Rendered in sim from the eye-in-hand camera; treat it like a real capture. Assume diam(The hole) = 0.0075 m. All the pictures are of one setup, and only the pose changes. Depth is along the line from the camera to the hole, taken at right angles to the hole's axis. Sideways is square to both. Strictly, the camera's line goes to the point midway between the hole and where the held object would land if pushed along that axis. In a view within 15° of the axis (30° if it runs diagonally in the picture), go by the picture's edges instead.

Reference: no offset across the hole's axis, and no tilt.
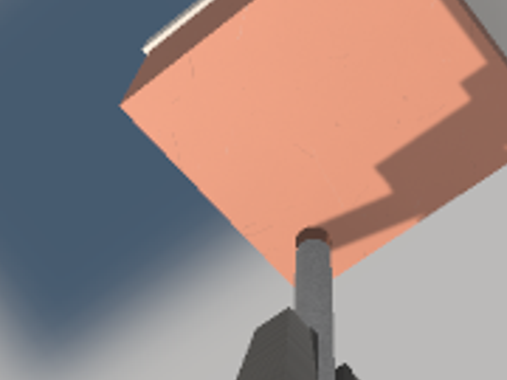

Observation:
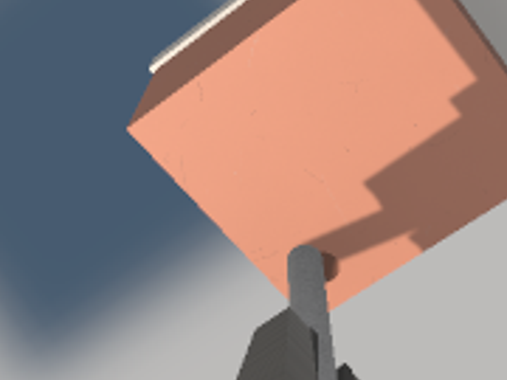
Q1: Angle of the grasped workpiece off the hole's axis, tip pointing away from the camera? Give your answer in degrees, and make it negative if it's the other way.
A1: 2
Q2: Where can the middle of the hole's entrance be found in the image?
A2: (321, 267)

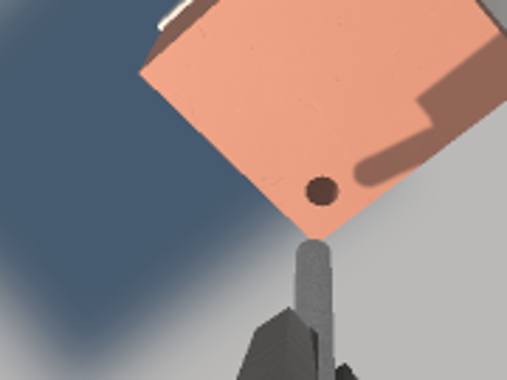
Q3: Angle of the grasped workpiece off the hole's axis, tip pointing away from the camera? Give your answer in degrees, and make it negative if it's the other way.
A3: 0
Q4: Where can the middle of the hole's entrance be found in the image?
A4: (322, 191)

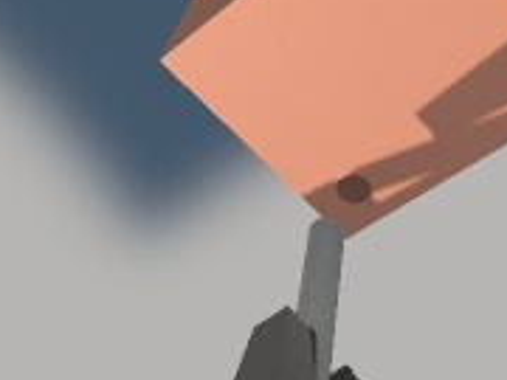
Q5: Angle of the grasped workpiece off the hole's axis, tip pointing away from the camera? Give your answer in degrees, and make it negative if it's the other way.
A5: 0
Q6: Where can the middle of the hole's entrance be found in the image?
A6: (353, 189)

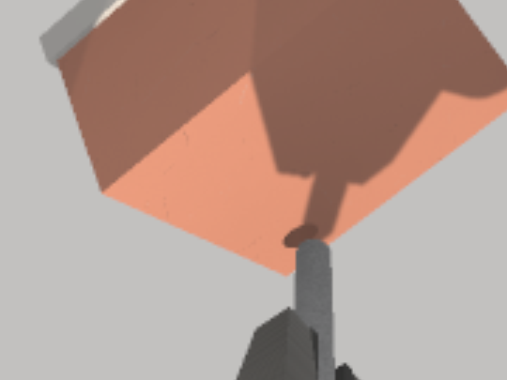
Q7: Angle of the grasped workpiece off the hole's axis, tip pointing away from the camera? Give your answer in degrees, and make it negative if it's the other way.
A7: 32
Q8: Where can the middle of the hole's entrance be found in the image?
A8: (300, 236)

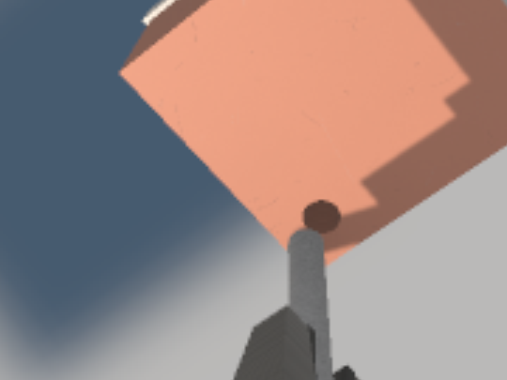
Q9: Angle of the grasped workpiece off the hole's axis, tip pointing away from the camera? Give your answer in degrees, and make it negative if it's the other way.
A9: -4
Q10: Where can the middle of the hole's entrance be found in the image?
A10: (321, 217)

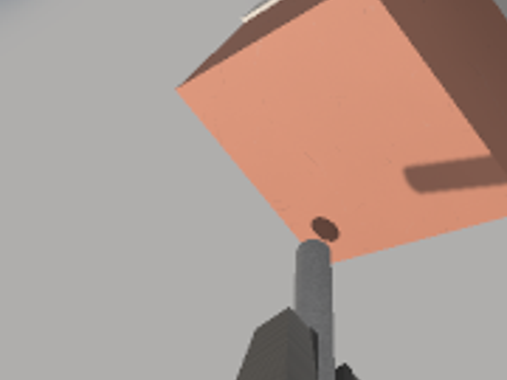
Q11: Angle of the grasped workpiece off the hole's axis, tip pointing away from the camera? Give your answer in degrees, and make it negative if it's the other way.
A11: 26
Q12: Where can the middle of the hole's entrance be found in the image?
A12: (325, 229)

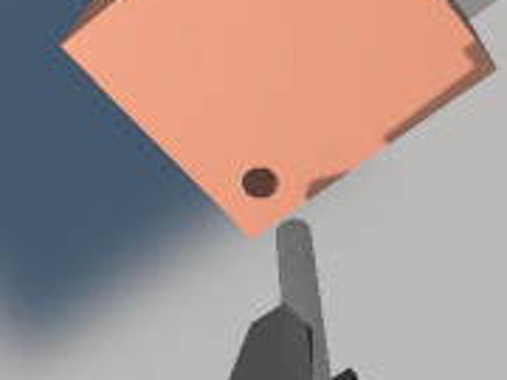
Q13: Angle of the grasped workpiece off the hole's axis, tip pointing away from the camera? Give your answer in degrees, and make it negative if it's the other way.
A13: -5
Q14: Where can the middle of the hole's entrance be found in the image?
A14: (260, 183)
